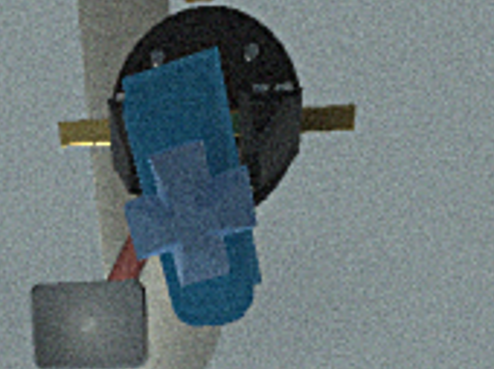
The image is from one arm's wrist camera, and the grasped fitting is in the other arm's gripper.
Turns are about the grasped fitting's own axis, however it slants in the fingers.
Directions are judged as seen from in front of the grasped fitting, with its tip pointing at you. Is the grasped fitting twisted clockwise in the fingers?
No
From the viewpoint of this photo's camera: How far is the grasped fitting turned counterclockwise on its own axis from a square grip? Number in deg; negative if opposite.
13
